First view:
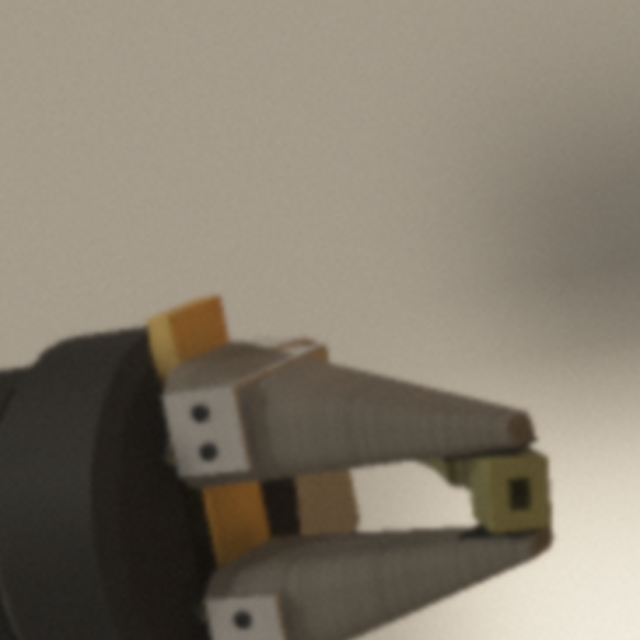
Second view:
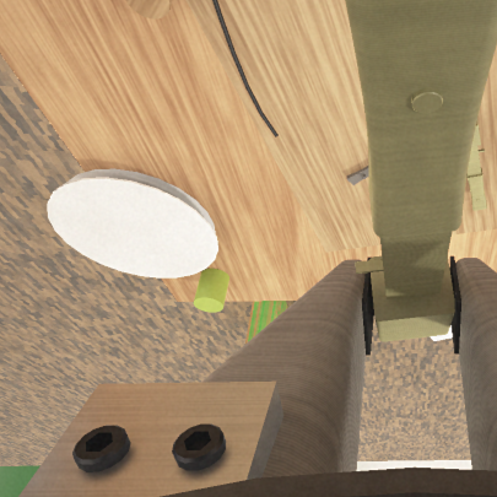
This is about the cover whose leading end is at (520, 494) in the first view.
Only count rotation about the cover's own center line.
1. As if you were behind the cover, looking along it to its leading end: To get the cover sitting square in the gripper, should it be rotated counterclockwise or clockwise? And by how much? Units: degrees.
Clockwise, 6.0°
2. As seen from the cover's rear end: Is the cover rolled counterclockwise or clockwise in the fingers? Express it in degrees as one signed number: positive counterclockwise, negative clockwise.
6.0
